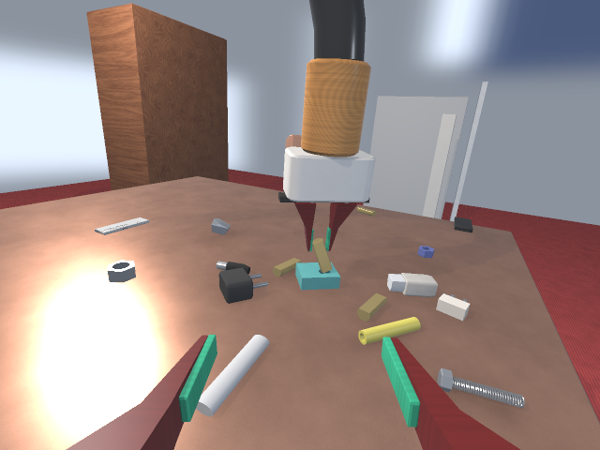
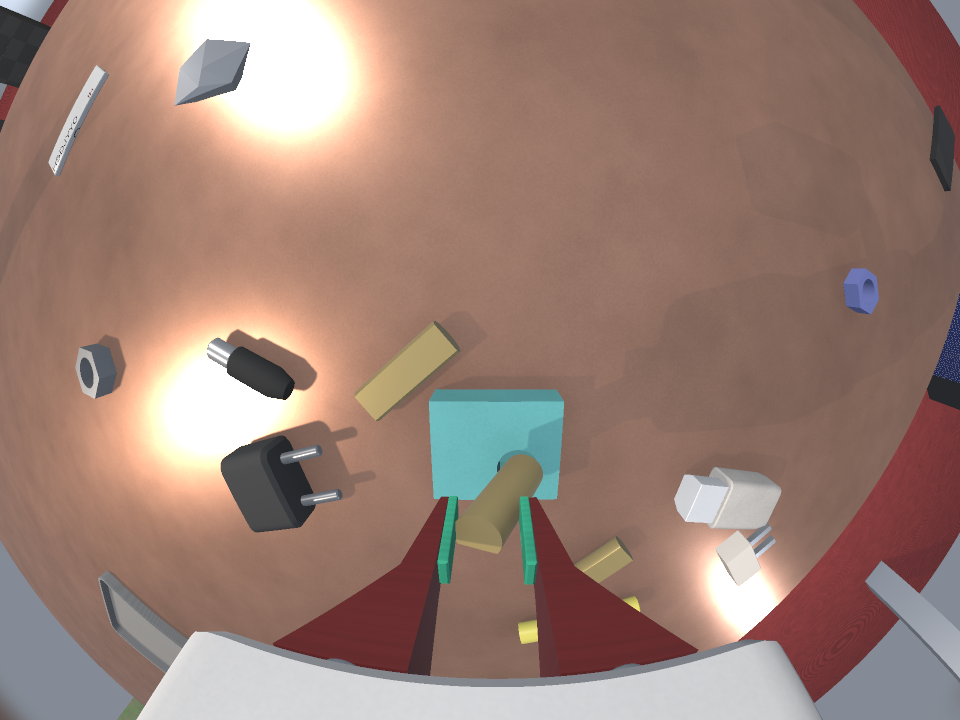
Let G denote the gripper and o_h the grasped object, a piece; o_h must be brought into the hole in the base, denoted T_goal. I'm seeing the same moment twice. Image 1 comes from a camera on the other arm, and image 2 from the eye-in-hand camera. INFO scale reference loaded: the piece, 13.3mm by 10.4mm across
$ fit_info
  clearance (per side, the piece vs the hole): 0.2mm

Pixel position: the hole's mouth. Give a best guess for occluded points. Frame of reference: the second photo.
[517, 468]

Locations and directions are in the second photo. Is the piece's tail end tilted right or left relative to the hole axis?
left

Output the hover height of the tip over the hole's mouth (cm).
0.26 cm

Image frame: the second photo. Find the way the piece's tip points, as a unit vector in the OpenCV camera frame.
[0.40, -0.18, 0.90]

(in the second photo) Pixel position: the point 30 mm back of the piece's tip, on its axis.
[488, 521]

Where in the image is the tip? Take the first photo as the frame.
[326, 269]

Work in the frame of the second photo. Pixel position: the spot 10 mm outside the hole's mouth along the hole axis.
[519, 482]

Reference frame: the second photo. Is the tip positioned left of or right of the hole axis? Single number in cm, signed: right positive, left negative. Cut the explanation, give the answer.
+0.18

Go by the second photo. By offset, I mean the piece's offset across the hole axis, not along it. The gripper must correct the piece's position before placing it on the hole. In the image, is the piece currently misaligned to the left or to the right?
To the right

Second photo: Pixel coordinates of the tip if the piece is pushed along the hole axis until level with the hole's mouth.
[522, 468]

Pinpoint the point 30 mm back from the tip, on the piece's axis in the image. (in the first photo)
[319, 247]

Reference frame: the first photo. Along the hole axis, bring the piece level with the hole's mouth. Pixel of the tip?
[326, 271]

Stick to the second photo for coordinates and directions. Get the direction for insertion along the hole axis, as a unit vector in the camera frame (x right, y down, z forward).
[0.03, -0.18, 0.98]

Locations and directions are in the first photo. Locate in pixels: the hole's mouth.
[324, 271]

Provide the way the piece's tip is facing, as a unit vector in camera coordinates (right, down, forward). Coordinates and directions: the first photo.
[0.32, 0.87, 0.37]

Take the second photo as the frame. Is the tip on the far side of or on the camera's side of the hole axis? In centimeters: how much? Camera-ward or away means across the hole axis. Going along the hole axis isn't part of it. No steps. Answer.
far side, 0.05 cm

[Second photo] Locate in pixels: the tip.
[523, 472]

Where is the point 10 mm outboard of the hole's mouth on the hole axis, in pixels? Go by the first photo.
[325, 263]
